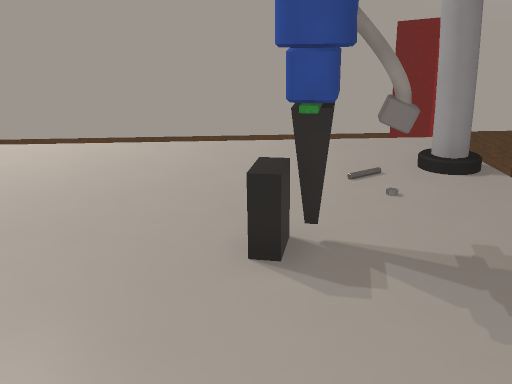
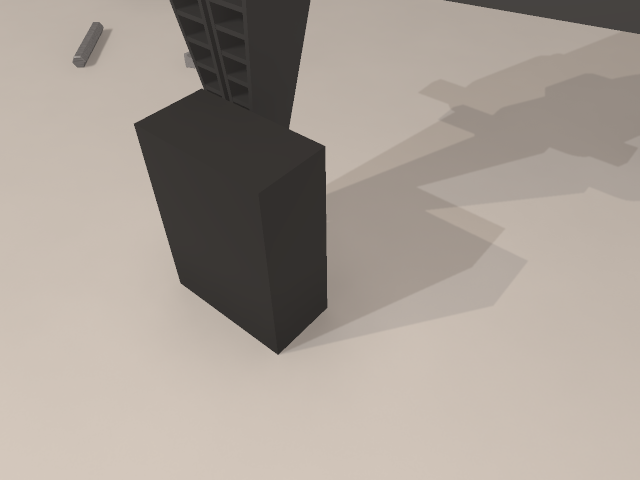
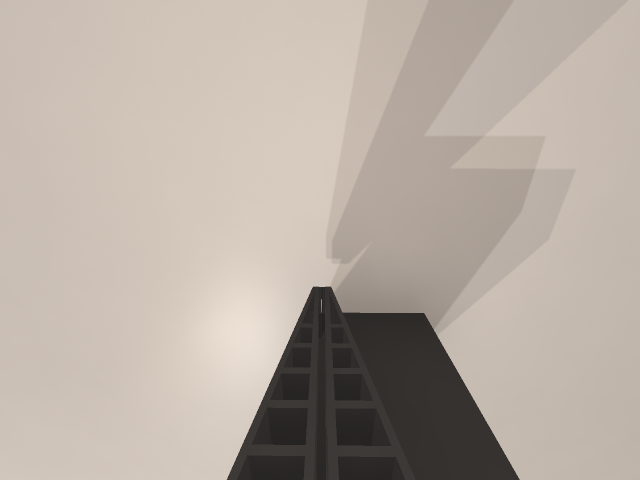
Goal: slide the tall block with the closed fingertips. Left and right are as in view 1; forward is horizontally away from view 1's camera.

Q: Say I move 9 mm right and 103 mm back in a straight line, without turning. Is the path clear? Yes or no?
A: Yes
